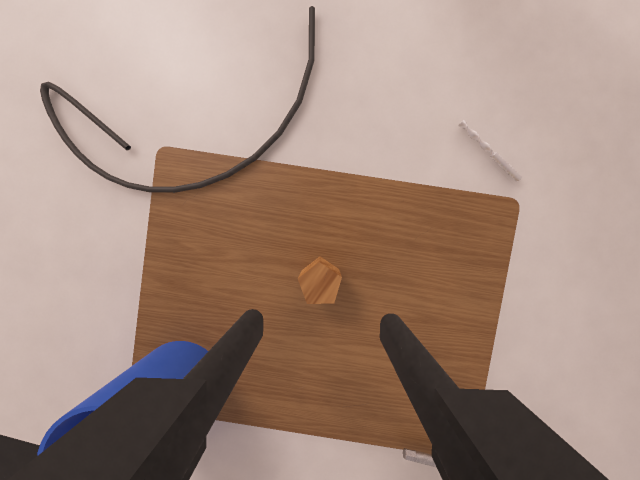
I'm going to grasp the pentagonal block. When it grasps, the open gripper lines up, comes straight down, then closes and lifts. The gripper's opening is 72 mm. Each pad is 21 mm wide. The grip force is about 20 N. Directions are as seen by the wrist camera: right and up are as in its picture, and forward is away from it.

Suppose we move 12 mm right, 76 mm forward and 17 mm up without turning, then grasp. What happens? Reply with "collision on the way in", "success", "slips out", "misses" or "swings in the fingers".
success

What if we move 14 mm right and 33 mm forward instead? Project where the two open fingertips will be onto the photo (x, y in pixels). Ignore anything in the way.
(291, 310) and (387, 313)

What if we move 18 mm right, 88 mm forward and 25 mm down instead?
(302, 320) and (376, 322)
